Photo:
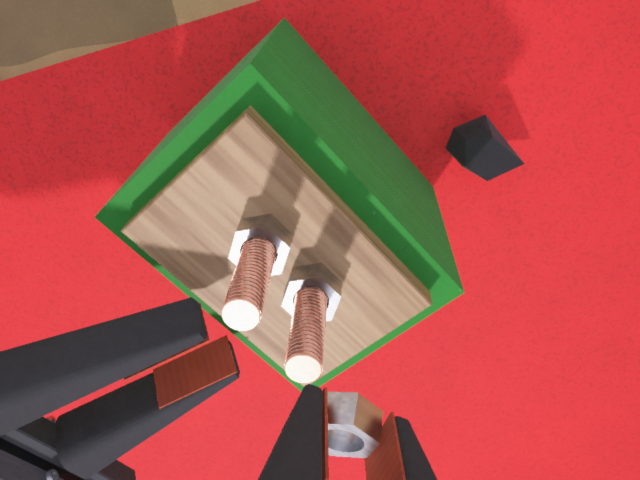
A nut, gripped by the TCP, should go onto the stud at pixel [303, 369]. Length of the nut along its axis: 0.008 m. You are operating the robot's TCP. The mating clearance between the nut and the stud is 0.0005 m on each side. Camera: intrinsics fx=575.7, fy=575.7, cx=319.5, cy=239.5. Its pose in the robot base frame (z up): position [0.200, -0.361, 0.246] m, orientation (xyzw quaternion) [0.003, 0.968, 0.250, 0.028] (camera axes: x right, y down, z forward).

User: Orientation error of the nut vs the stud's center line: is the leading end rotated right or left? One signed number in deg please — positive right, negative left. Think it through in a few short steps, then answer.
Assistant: Leading end at (346, 408)
10 mm back along its center line: (340, 447)
If it were straight, that would be at (346, 440)
The difference has a component of 5.1 px left
At about 4.3 px/mm, that's 5.1 / 4.3 = 1.2 mm
Its back end leans asin(1.2 / 10) = 7° that way, so its leading end points right
Answer: 7
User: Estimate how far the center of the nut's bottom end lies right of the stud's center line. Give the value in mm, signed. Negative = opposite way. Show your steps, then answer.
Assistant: Leading end at (346, 408), stud at (303, 369)
Gap along the axis ≈ 7.9 mm
Pushed straight on, it lands at (347, 386)
Its miss has a component of 45.1 px right
Scale that way ≈ 3.89 px/mm
Offset = 45.1 / 3.89 = 11.6 mm
Answer: 11.6
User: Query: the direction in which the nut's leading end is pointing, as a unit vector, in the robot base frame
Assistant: [-0.14, -0.27, -0.95]
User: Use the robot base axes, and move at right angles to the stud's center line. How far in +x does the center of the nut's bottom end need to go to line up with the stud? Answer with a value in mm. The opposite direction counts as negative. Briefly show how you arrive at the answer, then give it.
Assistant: Move right ≈ -11.6 mm, along [-1.00, 0.07, 0.00]
Move away from the camera ≈ -4.6 mm, along [0.07, 1.00, 0.00]
x: -11.6 × -1.0 + -4.6 × 0.07 = 11.3 mm
Answer: 11.3
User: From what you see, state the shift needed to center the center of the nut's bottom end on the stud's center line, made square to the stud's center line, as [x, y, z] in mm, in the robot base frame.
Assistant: [11.3, -5.3, 0.0]
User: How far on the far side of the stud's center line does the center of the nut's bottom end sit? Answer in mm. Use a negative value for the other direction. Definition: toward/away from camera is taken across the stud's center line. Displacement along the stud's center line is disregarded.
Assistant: 4.6
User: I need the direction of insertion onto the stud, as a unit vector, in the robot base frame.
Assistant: [0.00, 0.00, -1.00]
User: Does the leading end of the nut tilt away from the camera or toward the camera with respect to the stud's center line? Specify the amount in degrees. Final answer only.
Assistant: Toward, 16°
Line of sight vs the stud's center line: 42°
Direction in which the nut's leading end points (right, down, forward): [0.18, -0.70, 0.69]
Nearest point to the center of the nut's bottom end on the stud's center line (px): (300, 391)
